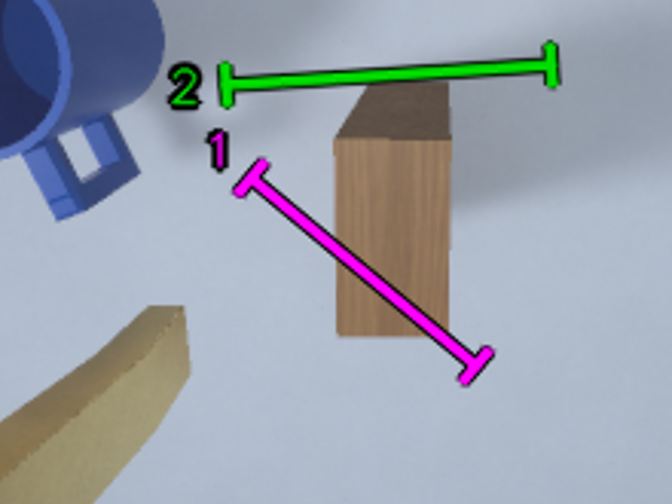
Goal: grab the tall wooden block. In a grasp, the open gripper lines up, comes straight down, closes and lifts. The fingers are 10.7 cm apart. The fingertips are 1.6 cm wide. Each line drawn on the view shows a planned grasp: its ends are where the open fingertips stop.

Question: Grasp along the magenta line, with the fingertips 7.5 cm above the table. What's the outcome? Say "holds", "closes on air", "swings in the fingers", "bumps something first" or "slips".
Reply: slips
